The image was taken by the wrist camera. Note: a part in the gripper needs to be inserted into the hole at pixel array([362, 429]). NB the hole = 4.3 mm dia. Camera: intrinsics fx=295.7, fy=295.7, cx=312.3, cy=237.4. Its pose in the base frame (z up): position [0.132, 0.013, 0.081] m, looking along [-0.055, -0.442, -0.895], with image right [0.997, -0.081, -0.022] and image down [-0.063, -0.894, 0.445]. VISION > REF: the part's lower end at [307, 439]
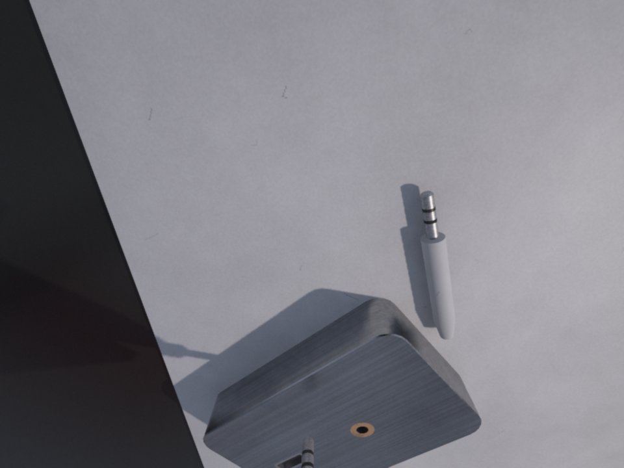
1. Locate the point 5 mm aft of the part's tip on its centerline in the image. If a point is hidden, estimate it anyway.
[307, 456]
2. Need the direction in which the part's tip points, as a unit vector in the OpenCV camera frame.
[0.00, -0.34, 0.94]
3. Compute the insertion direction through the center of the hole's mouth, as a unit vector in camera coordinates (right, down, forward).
[0.02, -0.44, 0.90]
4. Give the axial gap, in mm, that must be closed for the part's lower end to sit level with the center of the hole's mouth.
10 mm
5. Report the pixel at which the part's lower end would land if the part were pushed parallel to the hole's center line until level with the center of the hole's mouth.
[309, 410]
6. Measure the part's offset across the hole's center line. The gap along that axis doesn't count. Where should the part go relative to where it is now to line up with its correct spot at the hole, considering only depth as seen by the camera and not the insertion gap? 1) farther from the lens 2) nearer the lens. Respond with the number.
1
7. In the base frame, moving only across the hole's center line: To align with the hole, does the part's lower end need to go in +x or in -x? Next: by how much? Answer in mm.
+x, 18 mm
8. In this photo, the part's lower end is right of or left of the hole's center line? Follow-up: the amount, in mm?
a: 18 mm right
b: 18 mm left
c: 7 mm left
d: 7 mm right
b
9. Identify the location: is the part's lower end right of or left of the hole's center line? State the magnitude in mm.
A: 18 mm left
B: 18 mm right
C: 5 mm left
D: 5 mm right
A
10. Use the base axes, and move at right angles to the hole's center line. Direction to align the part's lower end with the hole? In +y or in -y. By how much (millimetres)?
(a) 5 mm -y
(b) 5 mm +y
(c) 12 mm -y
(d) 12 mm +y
c
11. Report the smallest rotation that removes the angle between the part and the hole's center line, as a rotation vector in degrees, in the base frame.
[6, -2, 0]
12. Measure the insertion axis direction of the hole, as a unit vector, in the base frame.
[0.00, 0.00, -1.00]
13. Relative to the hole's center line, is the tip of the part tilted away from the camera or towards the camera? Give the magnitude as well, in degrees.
away, 7°
